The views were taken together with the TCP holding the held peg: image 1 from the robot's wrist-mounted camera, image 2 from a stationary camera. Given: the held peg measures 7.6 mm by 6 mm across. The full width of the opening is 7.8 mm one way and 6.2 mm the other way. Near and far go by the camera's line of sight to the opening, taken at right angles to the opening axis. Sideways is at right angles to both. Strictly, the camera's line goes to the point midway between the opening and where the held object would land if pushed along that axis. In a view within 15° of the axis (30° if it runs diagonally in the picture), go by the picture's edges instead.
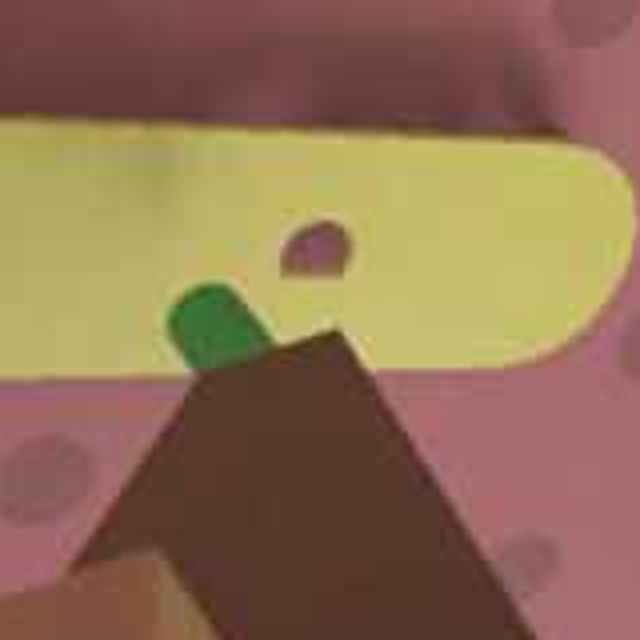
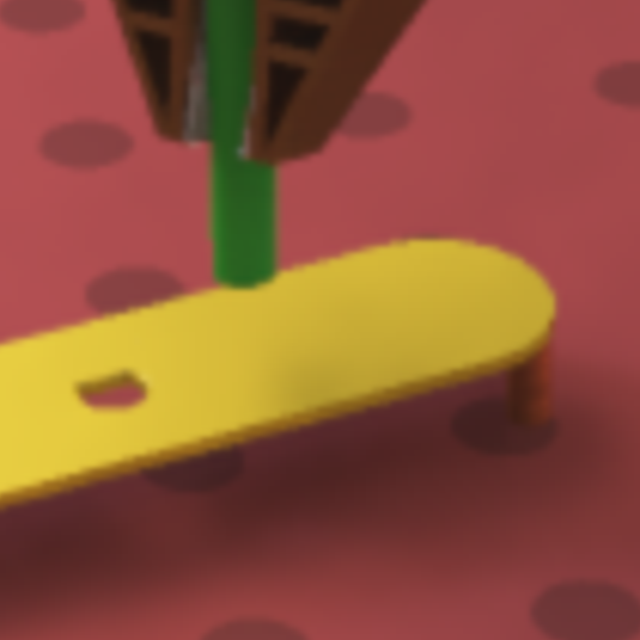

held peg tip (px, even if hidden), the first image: (203, 315)
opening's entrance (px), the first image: (317, 256)
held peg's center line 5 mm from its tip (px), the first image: (224, 345)
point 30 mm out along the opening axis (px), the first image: (473, 429)
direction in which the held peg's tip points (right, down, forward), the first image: [-0.34, -0.43, 0.84]
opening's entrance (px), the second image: (112, 388)
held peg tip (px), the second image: (243, 273)
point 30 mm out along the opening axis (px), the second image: (104, 150)
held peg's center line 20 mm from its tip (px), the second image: (240, 114)
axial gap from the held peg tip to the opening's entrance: 9.7 mm
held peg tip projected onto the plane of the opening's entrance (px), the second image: (244, 348)
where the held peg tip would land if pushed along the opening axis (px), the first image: (164, 263)
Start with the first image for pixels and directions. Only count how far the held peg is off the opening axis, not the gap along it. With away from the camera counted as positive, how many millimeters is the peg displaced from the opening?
-11.4 mm
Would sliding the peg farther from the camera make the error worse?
No
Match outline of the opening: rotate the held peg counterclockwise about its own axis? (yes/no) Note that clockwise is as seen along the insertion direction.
no
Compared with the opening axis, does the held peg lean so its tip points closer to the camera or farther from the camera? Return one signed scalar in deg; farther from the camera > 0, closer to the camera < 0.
0
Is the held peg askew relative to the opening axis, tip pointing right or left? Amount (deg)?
0°
